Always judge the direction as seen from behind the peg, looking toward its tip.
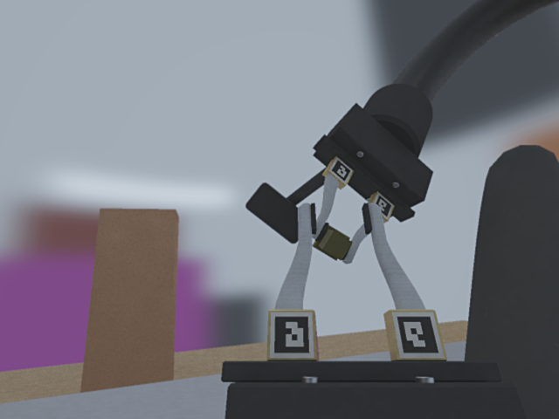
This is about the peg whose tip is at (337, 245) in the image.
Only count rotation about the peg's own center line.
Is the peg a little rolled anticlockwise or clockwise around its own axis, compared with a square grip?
Clockwise
